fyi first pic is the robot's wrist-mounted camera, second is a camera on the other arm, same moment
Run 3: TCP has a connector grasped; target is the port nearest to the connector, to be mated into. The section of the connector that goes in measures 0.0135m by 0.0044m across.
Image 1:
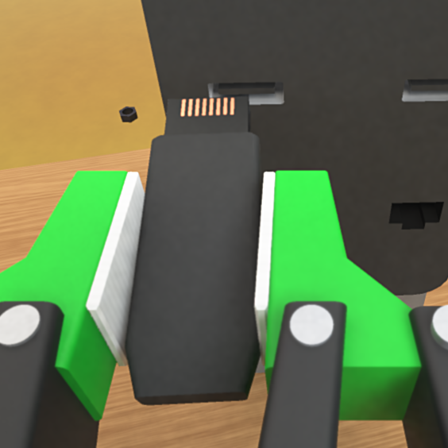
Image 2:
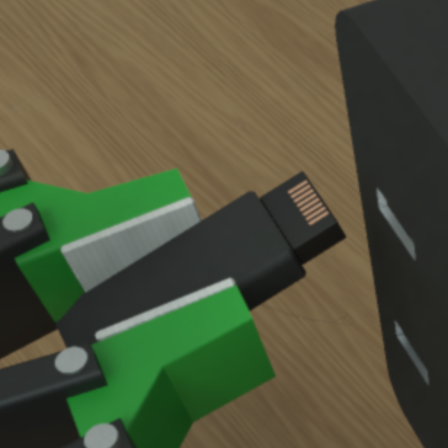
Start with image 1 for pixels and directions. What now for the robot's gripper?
Swing the connector's rear end 4° to the left and 14° toward the viewer, pivoting on its leading end. Shift the connector 6 mm to the right and 3 mm away from the viewer. Then slide it straight in.
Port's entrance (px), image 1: (246, 93)
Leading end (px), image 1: (210, 105)
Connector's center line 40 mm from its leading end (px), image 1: (196, 341)
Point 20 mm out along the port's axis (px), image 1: (240, 163)
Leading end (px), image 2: (325, 203)
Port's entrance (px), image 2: (395, 223)
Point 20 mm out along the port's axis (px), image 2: (284, 266)
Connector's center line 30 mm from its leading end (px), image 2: (167, 301)
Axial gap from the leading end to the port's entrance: 10 mm
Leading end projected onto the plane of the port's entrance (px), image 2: (379, 183)
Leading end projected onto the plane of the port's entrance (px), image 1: (215, 73)
